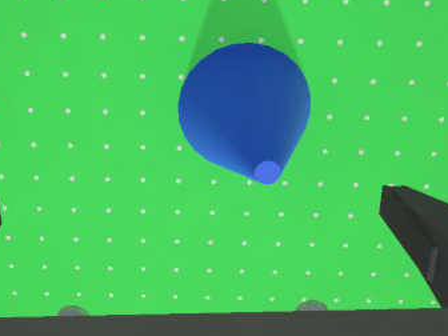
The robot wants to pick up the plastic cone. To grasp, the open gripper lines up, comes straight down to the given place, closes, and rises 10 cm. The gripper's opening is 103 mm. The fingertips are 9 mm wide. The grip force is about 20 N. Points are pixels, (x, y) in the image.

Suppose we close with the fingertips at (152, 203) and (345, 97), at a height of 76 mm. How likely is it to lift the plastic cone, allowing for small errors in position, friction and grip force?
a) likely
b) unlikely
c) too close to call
c
